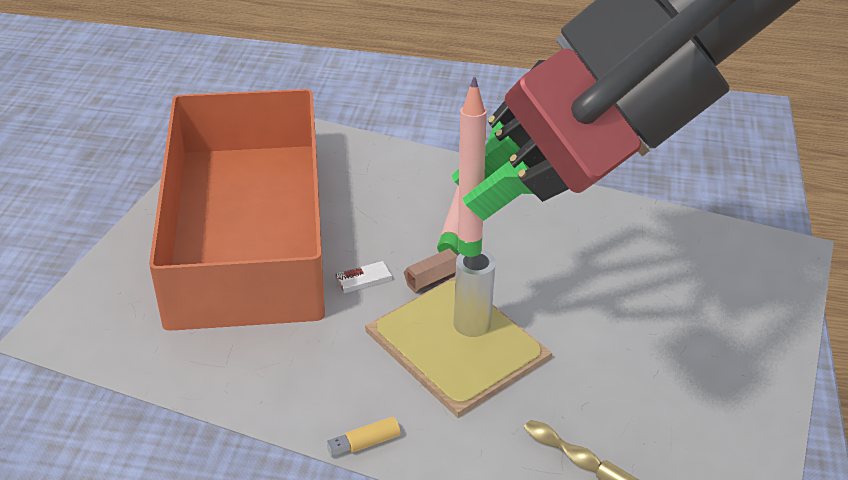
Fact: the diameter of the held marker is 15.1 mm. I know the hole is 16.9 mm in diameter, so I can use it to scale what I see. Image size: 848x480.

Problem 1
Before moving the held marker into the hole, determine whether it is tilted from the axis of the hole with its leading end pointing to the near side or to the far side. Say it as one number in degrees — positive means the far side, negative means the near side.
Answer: -6.5
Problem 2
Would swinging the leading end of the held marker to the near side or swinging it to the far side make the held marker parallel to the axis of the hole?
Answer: far side
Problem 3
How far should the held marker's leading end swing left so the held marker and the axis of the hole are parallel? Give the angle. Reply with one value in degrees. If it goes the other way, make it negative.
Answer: 1.5
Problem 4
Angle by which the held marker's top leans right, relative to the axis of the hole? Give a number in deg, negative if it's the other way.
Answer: -1.5
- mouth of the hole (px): (476, 261)
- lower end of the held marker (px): (469, 251)
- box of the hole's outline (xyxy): [462, 252, 489, 270]
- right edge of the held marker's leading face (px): (480, 251)
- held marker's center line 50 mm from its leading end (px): (471, 181)
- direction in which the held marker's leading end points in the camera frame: [0.00, 0.83, 0.55]
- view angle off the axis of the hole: 48.7 deg
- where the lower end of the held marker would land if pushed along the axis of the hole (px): (469, 262)
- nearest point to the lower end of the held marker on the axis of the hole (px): (476, 249)
